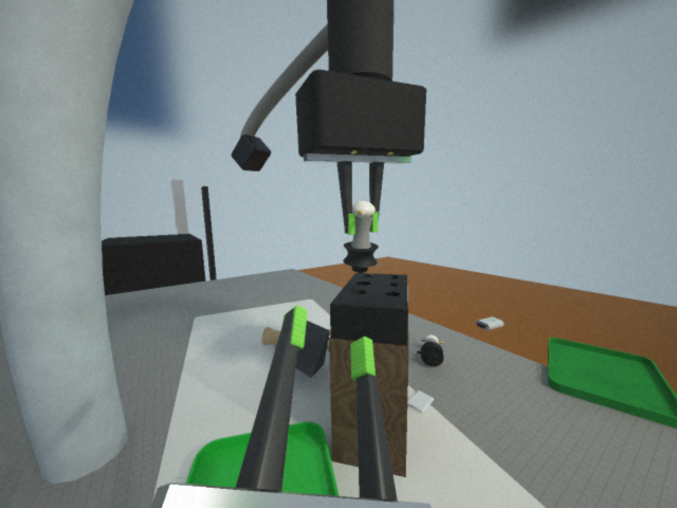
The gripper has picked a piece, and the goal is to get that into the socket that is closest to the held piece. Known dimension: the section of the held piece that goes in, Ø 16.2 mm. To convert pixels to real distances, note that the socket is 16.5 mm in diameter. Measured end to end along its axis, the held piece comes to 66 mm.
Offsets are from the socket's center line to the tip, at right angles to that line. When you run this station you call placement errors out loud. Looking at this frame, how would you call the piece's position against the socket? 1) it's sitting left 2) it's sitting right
2

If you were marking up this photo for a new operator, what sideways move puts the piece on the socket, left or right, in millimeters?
Left, 1.7 mm

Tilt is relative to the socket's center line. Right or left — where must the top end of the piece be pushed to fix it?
It must be pushed to the left.

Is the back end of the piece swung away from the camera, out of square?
No

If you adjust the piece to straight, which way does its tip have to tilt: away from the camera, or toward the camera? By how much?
Toward the camera, 10 degrees

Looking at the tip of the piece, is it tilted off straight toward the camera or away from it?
Away
